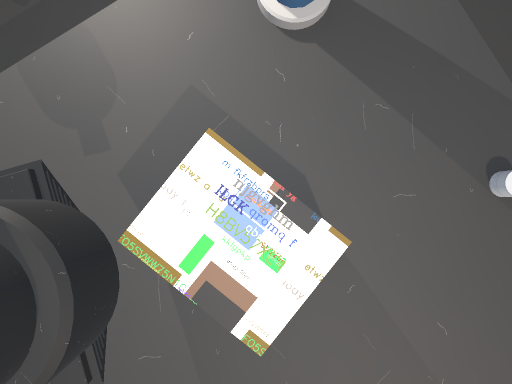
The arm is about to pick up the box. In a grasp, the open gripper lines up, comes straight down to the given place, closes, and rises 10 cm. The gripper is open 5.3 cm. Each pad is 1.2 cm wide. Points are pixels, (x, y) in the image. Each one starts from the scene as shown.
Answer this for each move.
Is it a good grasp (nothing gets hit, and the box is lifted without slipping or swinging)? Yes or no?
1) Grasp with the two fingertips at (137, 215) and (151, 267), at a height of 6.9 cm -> No
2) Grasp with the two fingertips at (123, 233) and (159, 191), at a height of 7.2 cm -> No
